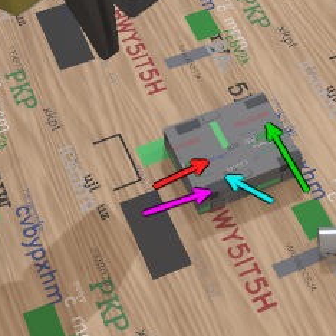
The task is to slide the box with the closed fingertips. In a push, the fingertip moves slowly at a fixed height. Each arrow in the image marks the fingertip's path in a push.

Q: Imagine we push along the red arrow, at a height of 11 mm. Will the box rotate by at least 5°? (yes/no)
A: no
